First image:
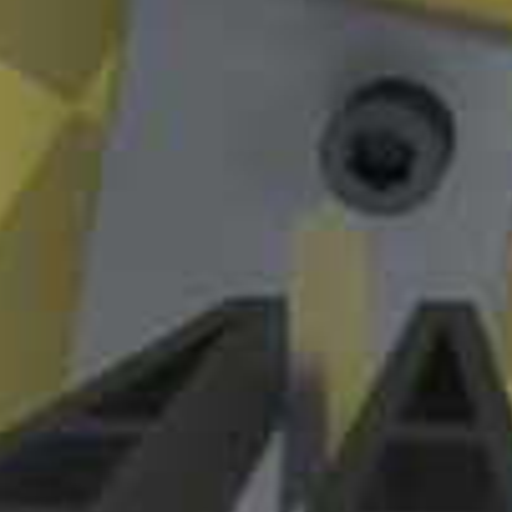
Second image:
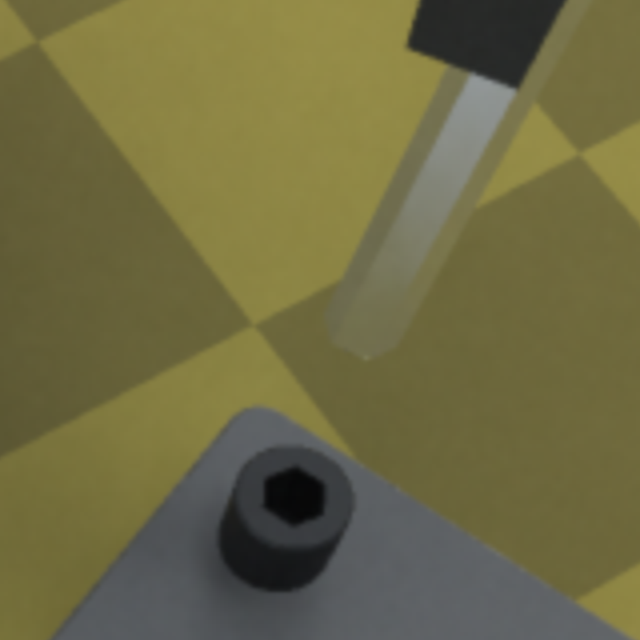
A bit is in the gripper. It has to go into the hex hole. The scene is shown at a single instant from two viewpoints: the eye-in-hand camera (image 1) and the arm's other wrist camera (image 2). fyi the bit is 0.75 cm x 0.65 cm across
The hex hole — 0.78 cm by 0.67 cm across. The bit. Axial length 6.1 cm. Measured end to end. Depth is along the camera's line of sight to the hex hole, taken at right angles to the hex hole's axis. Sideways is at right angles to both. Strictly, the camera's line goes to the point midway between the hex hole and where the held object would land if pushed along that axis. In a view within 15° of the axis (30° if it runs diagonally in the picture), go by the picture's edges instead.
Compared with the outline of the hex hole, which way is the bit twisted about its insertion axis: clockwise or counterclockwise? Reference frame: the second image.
It's twisted counterclockwise.

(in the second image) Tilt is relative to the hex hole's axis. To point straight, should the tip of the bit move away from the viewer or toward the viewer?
away

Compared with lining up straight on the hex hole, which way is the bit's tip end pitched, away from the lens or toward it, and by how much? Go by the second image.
Toward the lens, 11°

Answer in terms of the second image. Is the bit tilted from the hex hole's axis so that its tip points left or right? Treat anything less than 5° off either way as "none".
none

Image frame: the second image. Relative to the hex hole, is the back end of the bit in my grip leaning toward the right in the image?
Yes

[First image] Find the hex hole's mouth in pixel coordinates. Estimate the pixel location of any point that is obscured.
(380, 159)

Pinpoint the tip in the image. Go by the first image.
(327, 233)

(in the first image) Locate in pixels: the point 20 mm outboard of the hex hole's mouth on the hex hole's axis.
(344, 213)

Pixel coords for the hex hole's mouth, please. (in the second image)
(294, 496)

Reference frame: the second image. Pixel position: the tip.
(358, 333)

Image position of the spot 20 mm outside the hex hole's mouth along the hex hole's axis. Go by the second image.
(340, 392)

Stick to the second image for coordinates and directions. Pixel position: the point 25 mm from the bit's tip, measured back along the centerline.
(475, 112)

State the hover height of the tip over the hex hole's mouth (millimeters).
29.0 mm

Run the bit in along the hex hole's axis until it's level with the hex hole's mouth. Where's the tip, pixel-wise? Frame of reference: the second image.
(289, 492)

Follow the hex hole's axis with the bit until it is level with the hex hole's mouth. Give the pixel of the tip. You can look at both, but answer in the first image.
(382, 153)

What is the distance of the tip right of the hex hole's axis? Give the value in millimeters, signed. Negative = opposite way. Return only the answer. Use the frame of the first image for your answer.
0.2
